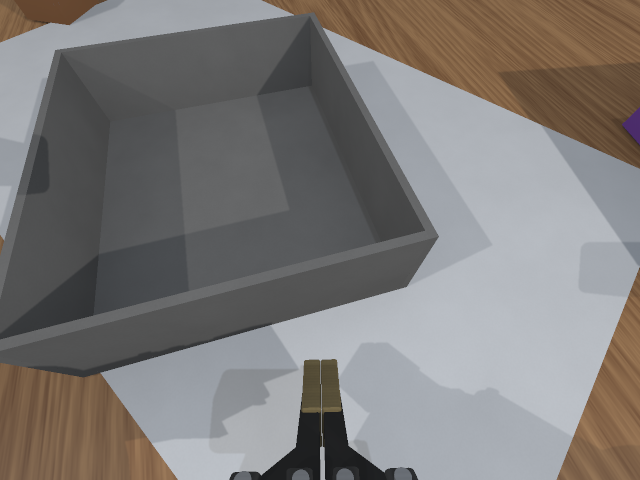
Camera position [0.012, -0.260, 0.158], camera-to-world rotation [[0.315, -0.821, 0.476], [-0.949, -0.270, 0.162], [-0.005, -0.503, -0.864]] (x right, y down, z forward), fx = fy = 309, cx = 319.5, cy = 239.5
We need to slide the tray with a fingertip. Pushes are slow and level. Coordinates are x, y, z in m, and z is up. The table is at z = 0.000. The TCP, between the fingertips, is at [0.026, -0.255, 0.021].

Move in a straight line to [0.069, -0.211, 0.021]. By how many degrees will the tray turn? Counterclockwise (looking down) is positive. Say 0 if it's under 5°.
0
